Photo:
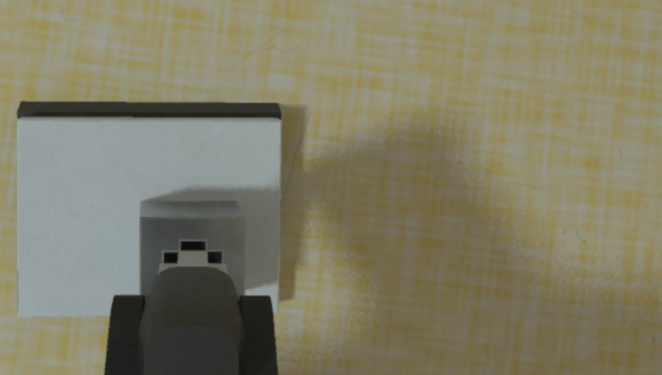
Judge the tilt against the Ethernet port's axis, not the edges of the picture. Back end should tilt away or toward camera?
away
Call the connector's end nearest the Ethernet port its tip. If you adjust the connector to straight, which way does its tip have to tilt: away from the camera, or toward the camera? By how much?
Toward the camera, 2 degrees
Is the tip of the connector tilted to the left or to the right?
The tip is tilted to the right.
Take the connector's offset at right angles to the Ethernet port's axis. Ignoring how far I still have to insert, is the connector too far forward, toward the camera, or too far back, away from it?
It's too far forward.
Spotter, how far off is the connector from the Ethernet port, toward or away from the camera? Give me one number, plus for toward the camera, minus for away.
+3.4 mm
